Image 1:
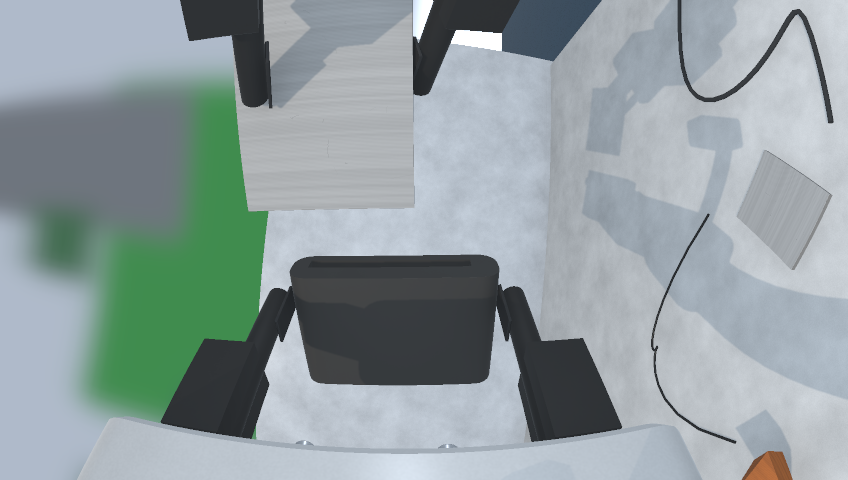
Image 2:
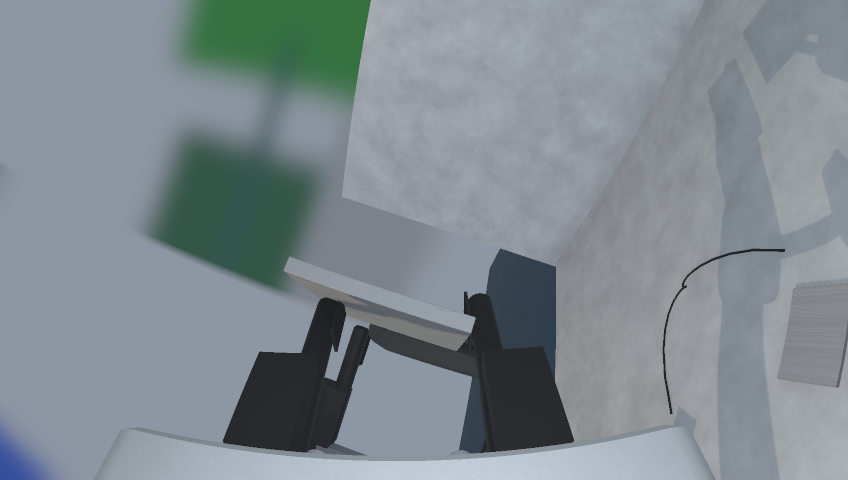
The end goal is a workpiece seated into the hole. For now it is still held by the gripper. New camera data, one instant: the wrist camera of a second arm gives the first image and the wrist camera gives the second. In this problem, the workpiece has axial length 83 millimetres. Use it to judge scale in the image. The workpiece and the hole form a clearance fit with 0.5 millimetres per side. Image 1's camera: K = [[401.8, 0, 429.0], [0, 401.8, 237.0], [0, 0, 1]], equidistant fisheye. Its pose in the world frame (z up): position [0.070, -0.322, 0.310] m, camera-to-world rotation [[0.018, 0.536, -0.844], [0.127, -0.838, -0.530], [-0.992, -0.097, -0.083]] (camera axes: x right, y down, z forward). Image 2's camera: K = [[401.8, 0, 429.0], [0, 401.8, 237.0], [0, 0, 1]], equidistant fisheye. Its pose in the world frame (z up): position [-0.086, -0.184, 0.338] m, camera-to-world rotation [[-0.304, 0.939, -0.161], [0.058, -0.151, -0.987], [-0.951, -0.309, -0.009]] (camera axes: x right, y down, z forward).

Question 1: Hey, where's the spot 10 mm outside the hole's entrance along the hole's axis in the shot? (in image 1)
(388, 242)

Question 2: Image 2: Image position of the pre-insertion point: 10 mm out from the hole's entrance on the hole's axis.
(438, 339)

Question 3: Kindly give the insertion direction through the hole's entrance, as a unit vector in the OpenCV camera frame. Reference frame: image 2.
[0.01, 0.35, 0.94]

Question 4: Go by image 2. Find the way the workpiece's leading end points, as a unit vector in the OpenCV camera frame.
[0.01, 0.35, 0.94]

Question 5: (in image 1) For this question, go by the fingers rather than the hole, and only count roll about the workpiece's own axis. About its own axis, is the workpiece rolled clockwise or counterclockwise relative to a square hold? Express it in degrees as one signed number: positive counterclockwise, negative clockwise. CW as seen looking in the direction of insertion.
-20

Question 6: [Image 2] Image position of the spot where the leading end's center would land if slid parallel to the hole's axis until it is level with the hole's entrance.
(400, 332)

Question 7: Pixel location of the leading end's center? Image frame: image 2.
(396, 326)

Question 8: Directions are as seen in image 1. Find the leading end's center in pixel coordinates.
(328, 207)

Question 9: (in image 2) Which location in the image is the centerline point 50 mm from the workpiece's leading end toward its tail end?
(386, 311)

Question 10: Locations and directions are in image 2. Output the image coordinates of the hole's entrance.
(438, 340)

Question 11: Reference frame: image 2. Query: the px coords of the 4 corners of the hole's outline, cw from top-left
(385, 318), (495, 351), (492, 362), (381, 328)

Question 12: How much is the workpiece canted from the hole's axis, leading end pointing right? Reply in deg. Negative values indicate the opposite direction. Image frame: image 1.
0

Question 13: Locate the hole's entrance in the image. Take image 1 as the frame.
(389, 263)

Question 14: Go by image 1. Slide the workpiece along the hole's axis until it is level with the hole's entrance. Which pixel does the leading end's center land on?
(334, 266)

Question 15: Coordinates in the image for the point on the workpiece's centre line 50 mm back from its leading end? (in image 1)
(320, 80)

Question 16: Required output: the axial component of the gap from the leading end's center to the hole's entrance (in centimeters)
2.63 cm

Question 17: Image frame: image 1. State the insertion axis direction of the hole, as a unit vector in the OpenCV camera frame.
[0.00, 0.92, 0.38]
